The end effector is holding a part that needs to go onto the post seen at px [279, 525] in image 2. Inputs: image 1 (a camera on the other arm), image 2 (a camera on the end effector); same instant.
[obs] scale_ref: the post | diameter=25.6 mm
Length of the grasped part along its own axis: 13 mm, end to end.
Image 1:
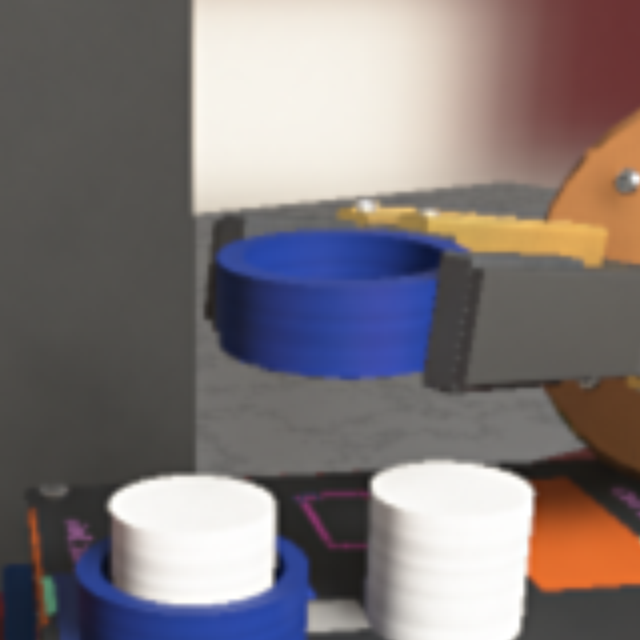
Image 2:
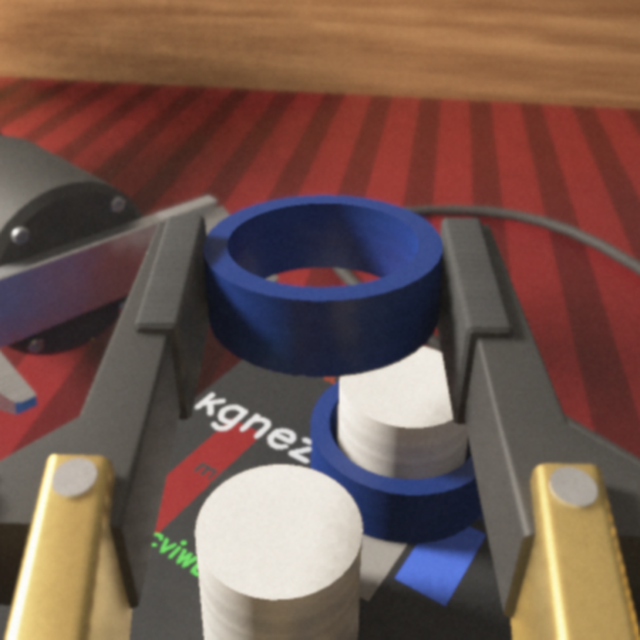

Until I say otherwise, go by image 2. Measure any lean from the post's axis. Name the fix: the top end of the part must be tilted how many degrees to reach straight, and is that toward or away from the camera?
2 degrees toward the camera
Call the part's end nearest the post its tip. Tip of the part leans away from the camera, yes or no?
No
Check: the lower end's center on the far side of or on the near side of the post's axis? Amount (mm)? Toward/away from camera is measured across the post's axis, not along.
far side, 20.0 mm
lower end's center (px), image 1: (342, 341)
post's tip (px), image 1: (451, 488)
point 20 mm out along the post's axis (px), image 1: (460, 367)
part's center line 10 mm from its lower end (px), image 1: (344, 274)
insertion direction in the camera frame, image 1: [0.00, 0.92, 0.39]
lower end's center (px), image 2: (323, 310)
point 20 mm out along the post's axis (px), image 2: (277, 424)
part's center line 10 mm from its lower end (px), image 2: (322, 255)
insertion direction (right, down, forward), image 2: [0.00, 0.90, 0.43]
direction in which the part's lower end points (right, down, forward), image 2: [0.02, 0.91, 0.40]
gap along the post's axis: 26.3 mm
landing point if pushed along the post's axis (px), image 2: (321, 435)
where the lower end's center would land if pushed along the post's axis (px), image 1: (336, 507)
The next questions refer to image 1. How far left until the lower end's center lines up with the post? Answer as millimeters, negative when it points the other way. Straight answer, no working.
-17.9
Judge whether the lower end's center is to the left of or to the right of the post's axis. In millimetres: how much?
left, 17.9 mm
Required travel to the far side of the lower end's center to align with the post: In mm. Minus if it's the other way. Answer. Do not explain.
11.4
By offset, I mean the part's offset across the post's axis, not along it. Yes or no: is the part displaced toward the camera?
Yes
